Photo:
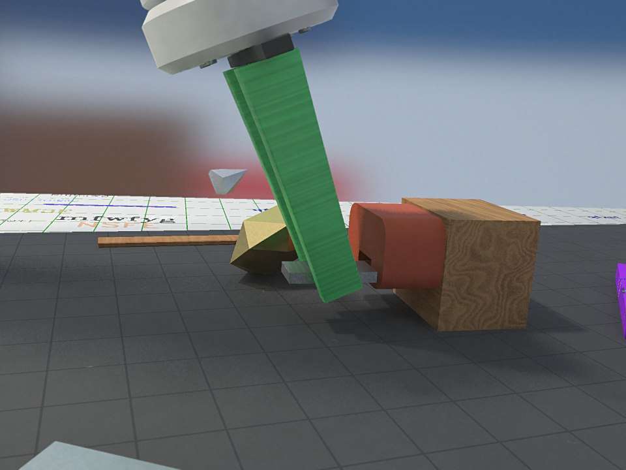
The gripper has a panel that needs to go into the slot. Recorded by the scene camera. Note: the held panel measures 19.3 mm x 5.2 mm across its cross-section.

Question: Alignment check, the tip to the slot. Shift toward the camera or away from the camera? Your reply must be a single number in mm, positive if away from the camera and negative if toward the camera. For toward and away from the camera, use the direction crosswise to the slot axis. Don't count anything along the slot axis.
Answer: 14
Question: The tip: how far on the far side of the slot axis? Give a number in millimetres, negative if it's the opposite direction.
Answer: -14
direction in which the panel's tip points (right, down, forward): [0.97, 0.01, 0.24]
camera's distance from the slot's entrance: 31.5 cm
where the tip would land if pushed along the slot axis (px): (374, 271)
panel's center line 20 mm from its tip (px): (330, 271)
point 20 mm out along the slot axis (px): (326, 260)
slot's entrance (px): (364, 260)
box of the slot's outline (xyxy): [358, 249, 371, 271]
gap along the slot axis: 2 mm
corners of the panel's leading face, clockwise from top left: (364, 260), (377, 271), (376, 282), (364, 270)
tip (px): (370, 271)
